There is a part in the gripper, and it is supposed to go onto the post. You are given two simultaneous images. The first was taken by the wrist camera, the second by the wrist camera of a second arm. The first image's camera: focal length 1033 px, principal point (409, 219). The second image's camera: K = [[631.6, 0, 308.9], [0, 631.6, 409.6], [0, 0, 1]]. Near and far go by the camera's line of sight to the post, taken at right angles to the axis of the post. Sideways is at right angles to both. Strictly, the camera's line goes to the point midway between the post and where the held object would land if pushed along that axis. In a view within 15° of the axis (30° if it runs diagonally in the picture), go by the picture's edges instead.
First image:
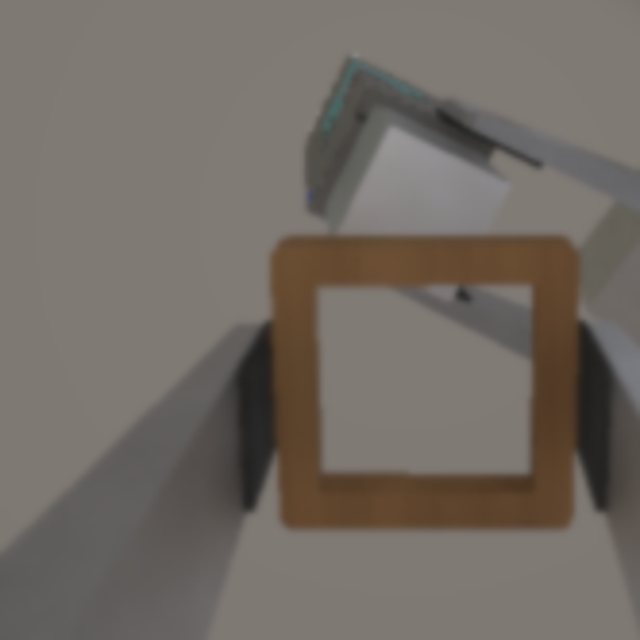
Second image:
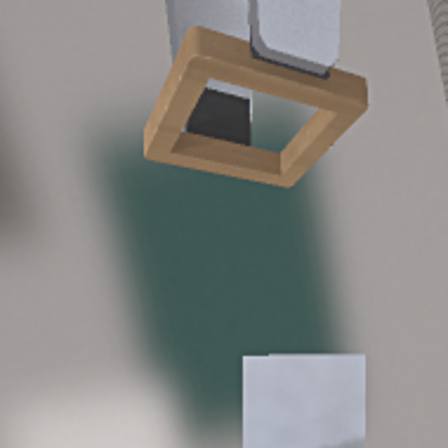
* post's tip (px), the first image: (421, 215)
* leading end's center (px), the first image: (425, 375)
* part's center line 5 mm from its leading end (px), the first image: (425, 388)
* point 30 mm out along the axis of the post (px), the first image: (442, 257)
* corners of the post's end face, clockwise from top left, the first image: (390, 125), (511, 184), (450, 302), (329, 248)
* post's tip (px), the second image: (303, 361)
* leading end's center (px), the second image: (250, 133)
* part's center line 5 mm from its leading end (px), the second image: (249, 113)
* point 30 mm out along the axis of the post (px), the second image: (303, 232)
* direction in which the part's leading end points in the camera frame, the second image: [0.05, 0.99, -0.13]
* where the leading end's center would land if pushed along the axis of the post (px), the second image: (250, 361)
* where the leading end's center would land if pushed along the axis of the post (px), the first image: (392, 272)
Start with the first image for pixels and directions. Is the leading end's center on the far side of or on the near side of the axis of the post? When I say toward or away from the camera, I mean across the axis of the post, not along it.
far side
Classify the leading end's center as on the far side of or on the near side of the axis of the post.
far side
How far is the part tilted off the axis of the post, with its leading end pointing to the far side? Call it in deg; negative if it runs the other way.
3
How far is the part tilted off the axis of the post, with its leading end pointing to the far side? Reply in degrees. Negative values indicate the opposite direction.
3
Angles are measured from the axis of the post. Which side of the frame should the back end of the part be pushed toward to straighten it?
Right
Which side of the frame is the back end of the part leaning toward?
Left
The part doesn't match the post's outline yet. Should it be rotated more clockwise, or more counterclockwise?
It should be rotated more clockwise.
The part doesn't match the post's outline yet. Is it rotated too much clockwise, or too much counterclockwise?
It's rotated too much counterclockwise.
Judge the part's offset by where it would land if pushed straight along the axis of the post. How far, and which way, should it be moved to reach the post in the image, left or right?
9 mm right
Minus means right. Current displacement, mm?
9 mm
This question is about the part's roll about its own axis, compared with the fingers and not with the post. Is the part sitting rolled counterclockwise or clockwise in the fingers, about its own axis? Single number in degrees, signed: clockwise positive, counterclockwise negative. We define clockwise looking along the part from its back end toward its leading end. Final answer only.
0
